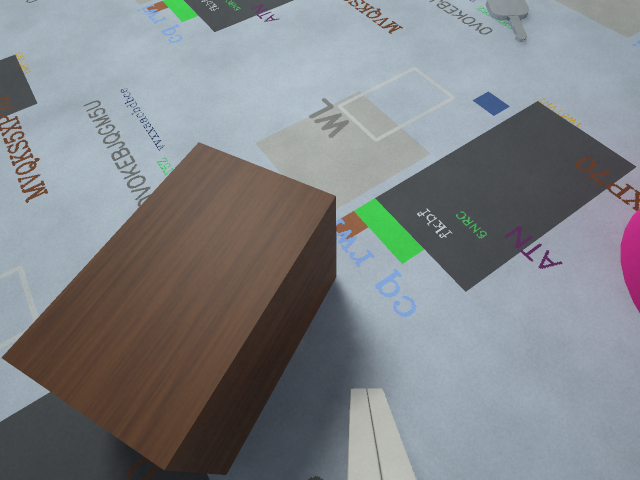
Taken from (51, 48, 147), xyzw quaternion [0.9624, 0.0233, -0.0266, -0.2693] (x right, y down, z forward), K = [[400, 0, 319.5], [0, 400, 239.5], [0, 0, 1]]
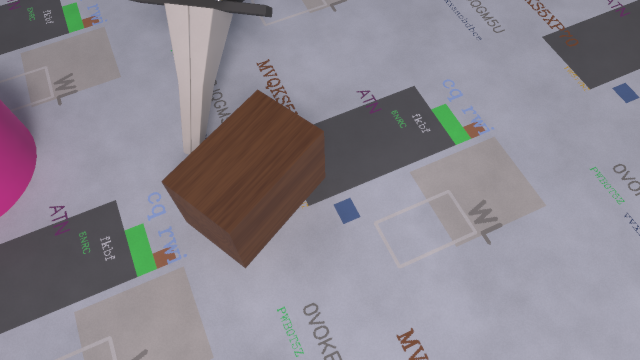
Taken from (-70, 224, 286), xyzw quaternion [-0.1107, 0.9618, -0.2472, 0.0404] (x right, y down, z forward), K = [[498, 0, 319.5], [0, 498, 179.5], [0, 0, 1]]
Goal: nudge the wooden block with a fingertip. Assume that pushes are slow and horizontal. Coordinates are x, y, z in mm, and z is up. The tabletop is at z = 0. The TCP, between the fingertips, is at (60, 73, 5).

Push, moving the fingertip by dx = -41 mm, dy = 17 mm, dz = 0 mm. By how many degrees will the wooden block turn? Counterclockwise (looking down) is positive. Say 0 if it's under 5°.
0
